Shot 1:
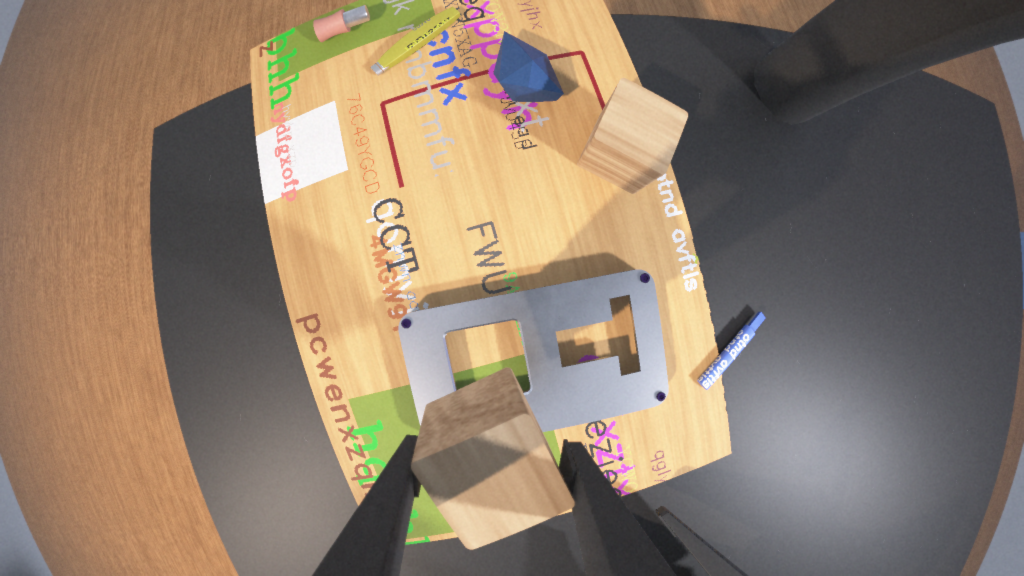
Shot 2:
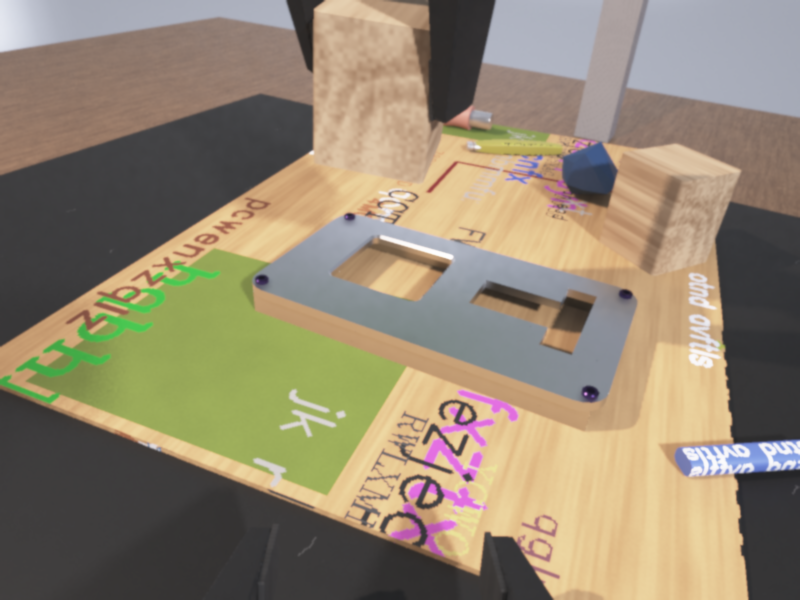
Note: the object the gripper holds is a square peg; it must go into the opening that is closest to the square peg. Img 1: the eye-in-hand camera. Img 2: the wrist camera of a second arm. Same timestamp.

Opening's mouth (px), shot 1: (487, 363)
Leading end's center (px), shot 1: (487, 425)
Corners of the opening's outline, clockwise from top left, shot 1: (443, 333), (518, 319), (531, 391), (458, 404)
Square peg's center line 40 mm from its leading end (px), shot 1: (494, 475)
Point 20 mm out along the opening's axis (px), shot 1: (485, 371)
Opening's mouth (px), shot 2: (393, 265)
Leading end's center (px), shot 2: (380, 149)
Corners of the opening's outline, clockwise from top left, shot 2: (327, 273), (375, 234), (455, 257), (415, 301)
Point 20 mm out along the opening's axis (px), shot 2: (395, 223)
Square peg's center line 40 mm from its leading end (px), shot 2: (389, 33)
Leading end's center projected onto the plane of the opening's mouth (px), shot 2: (375, 280)
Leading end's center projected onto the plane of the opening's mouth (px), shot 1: (491, 389)

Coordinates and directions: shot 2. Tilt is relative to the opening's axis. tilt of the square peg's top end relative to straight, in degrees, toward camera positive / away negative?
+6°

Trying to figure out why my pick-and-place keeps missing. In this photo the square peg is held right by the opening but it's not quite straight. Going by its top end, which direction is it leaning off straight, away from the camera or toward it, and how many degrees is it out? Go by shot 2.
Toward the camera, 6°

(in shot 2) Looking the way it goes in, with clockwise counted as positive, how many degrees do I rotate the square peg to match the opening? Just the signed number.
+15

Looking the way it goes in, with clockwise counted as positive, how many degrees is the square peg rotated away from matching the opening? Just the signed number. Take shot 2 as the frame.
-15

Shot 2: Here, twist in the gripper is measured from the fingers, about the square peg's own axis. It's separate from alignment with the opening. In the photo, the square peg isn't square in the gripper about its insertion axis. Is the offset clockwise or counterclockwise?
Counterclockwise

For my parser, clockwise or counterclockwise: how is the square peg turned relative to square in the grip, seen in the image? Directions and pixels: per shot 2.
counterclockwise

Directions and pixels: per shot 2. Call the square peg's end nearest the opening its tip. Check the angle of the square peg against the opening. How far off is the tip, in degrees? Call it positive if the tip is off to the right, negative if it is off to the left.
-2°

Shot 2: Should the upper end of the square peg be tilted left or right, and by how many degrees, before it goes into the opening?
Left, 2 degrees

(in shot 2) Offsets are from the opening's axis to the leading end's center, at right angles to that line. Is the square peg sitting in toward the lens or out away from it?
in

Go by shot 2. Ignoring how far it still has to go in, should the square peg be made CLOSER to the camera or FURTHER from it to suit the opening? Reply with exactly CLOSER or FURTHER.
FURTHER

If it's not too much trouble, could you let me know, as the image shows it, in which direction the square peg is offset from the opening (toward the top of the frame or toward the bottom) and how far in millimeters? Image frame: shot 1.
Toward the bottom of the frame, 14.4 mm

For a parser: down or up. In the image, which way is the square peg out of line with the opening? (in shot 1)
down
